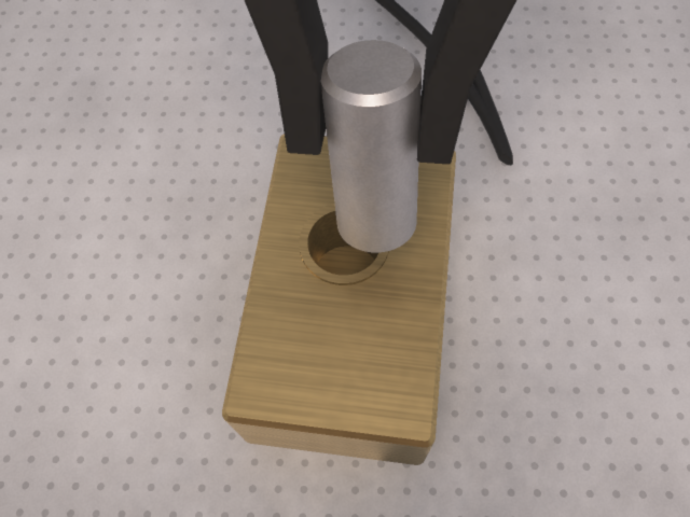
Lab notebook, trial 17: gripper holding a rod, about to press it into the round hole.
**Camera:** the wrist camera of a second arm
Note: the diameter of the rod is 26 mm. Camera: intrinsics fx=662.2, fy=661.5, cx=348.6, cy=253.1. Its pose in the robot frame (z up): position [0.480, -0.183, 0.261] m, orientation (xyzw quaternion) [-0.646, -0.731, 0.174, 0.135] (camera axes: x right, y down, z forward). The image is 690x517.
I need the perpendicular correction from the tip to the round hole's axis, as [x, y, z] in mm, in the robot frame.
[-4.3, -12.2, 0.0]
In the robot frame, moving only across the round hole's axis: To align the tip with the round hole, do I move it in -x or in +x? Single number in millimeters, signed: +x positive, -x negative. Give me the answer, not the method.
-4.3
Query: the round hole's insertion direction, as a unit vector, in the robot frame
[0.00, 0.00, -1.00]
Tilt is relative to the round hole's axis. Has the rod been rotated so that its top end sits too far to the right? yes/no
no
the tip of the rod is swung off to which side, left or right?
right
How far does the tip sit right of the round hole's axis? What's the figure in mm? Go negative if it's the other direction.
+11.5
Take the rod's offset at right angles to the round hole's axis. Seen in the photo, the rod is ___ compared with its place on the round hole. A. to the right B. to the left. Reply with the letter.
A
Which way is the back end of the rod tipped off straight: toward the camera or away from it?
The back end is tipped away from the camera.
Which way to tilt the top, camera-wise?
Toward the camera.
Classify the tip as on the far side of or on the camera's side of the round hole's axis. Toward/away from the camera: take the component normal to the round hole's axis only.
Camera's side
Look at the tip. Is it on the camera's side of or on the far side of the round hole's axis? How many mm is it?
6.0 mm to the camera's side
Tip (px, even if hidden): (376, 224)
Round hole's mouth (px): (344, 241)
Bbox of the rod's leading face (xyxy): [343, 199, 410, 251]
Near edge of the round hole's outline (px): (344, 275)
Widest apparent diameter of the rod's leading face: 67 px
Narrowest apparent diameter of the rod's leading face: 51 px
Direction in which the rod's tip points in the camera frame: [0.06, 0.60, 0.80]
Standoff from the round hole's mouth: 23.9 mm
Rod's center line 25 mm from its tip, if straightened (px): (377, 185)
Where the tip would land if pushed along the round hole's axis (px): (376, 255)
